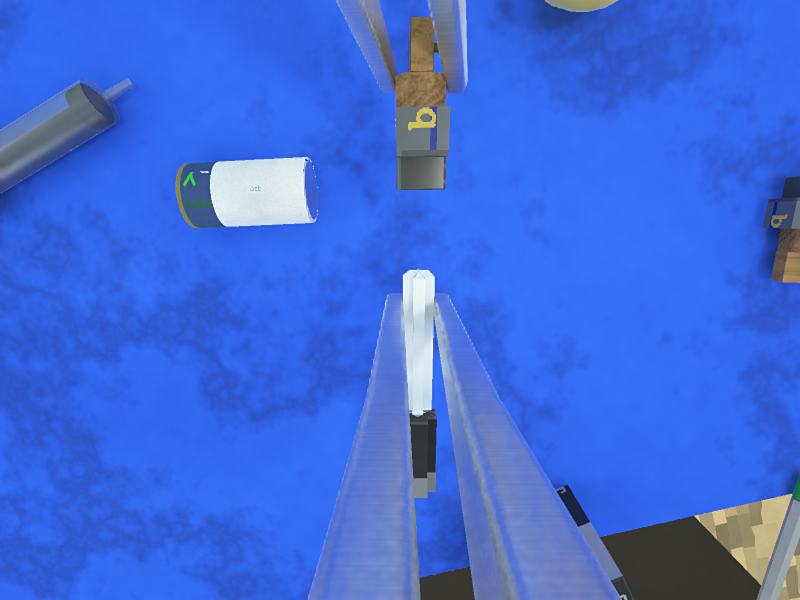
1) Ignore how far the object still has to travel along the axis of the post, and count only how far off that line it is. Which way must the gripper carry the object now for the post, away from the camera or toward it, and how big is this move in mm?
Away from the camera, 3.5 mm.
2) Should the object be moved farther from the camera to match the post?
Yes
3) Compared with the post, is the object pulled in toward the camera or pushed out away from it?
Pulled in
